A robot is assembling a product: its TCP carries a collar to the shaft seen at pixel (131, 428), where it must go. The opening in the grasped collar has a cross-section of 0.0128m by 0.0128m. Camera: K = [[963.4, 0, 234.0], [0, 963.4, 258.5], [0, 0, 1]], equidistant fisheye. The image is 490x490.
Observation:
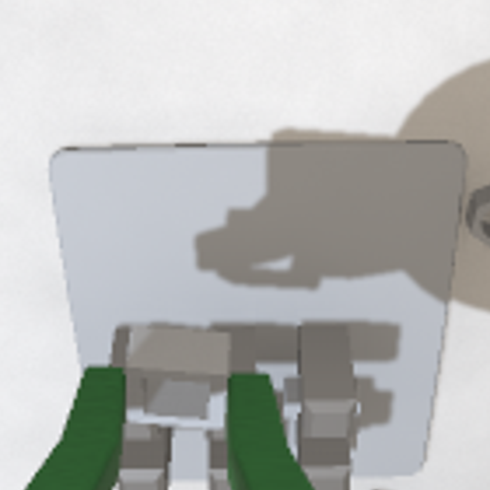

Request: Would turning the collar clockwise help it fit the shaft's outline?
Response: No.

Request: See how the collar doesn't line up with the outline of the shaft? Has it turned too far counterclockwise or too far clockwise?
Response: clockwise

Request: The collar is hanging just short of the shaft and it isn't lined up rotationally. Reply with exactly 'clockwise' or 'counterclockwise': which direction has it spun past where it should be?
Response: clockwise

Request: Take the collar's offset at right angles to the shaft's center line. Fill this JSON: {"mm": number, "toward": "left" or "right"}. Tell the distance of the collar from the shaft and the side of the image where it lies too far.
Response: {"mm": 8.8, "toward": "right"}

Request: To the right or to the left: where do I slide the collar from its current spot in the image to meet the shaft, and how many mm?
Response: To the left, 8.8 mm

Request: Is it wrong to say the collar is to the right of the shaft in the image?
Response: No

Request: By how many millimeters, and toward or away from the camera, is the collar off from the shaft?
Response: 31.9 mm toward the camera.

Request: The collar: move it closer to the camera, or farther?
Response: Farther

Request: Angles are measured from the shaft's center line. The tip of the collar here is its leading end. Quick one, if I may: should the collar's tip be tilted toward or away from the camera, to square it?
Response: Away

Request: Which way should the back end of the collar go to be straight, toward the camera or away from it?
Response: Toward the camera, by 12°.

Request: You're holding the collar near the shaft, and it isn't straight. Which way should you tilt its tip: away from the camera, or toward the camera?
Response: away
